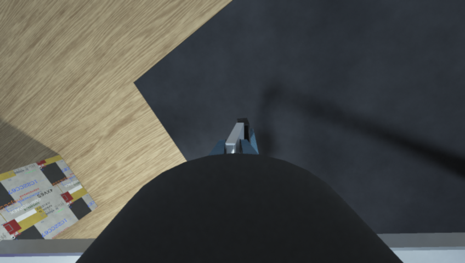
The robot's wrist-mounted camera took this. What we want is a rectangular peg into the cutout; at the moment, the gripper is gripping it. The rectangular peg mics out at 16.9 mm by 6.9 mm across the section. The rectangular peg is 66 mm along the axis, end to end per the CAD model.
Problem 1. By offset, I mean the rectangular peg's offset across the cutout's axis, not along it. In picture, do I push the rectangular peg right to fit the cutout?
Yes
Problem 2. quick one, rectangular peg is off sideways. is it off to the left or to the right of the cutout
to the left
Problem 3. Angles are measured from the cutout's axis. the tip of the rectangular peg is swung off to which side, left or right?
right
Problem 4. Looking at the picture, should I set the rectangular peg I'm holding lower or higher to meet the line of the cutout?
lower
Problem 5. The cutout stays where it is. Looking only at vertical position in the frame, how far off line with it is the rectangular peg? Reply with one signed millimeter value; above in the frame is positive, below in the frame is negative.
+4.0 mm
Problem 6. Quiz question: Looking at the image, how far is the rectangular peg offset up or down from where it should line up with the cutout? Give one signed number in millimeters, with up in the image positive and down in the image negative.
+4.0 mm
